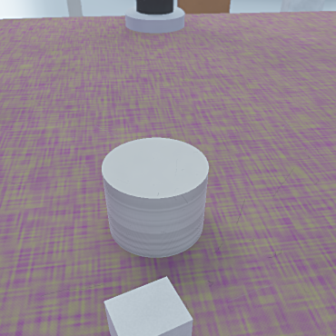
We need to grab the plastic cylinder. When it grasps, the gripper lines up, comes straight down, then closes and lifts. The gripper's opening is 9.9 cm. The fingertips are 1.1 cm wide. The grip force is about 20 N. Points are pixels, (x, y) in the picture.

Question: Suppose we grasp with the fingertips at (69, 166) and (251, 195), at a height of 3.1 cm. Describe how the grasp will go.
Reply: It's held firmly, and lifts cleanly.
